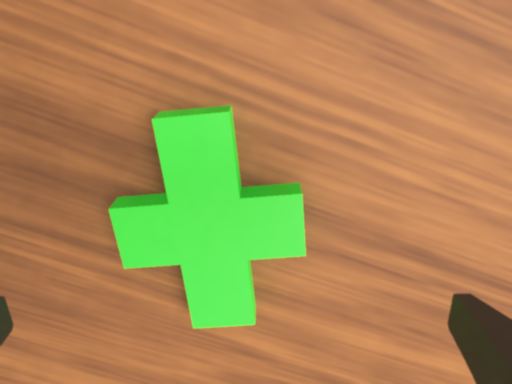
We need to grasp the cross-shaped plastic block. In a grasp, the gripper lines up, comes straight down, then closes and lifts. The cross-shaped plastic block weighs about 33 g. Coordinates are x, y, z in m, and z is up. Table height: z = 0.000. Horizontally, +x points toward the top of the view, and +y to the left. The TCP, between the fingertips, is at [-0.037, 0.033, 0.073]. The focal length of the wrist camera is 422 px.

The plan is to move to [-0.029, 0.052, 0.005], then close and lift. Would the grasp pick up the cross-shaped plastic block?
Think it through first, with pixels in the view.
Open fingertips: [56, 170] and [326, 166]
Their height above the table: 0.005 m
Way in: clear.
The fingers overlap it by 0.006 m from their tips.
Width at the pads: 0.027 m
Once gripped, the pads press on it about 5° from head-on.
Weight: about 33 g
Center of mass: [210, 226], 0.024 m horizontally from the middle of where it's gripped
The pads can hold that.
Answer: Yes.
